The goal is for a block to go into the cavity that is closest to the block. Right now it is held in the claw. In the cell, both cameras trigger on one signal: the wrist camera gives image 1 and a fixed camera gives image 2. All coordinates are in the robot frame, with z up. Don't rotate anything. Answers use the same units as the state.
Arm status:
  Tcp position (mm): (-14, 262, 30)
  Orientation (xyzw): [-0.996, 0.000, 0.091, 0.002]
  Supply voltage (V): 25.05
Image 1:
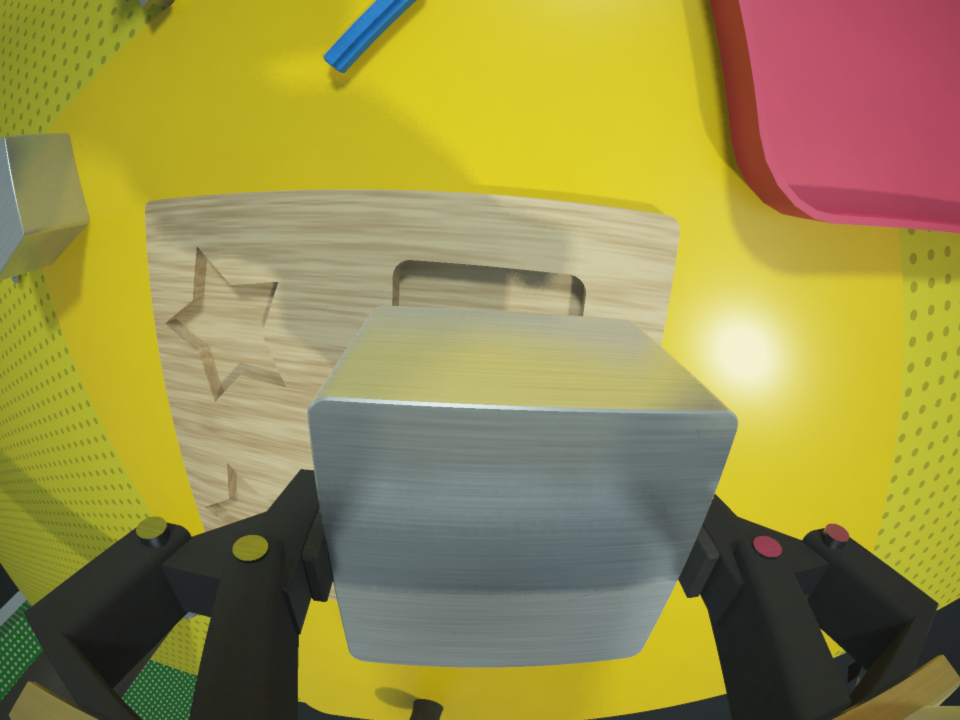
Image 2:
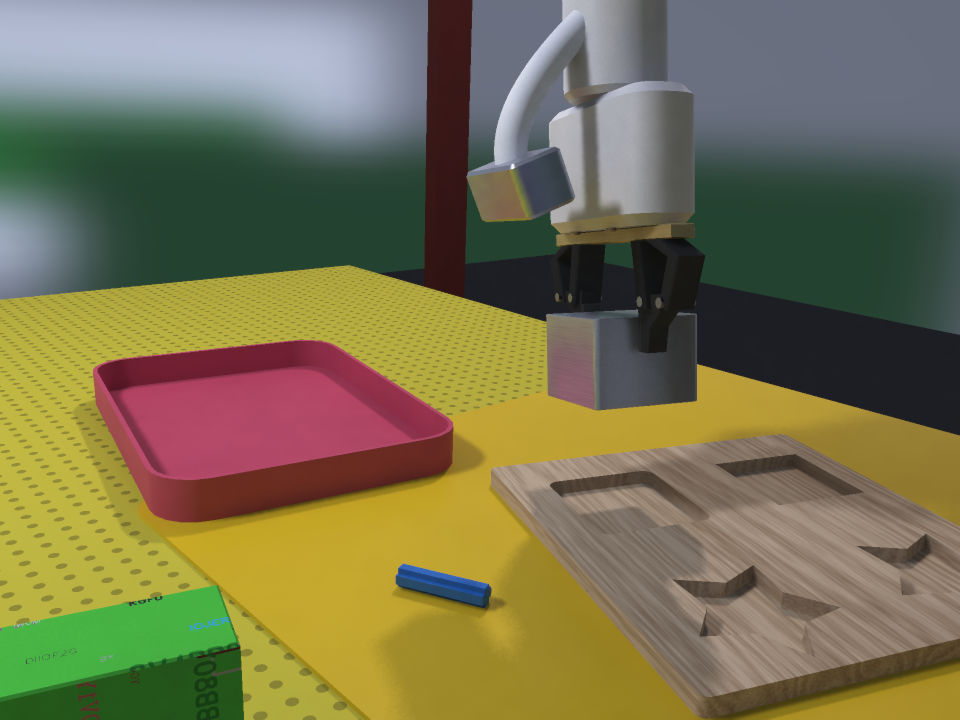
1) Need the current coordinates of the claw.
(-14, 262, 30)
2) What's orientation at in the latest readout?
[-0.996, 0.000, 0.091, 0.002]
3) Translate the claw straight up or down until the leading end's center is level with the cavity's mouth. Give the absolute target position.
(-14, 262, -18)
